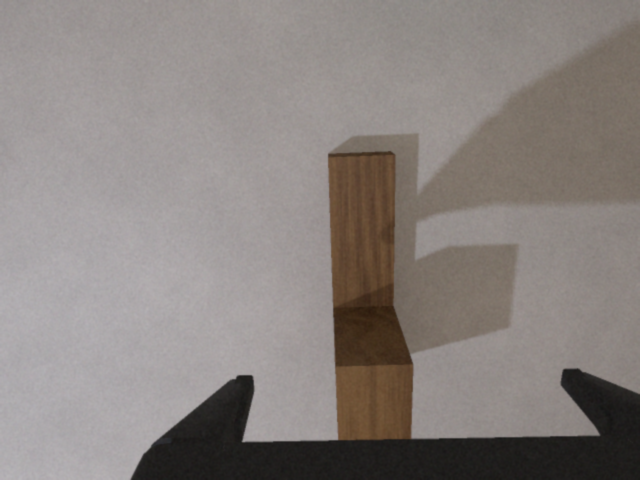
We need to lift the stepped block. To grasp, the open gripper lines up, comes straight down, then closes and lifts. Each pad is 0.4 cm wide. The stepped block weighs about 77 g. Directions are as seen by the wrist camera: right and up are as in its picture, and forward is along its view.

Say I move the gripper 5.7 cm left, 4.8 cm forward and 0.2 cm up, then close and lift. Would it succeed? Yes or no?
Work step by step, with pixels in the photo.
Open fingertips: (148, 345) and (381, 340)
Their height above the table: 4.2 cm
Way in: a finger hits the stepped block at (390, 367).
Answer: No
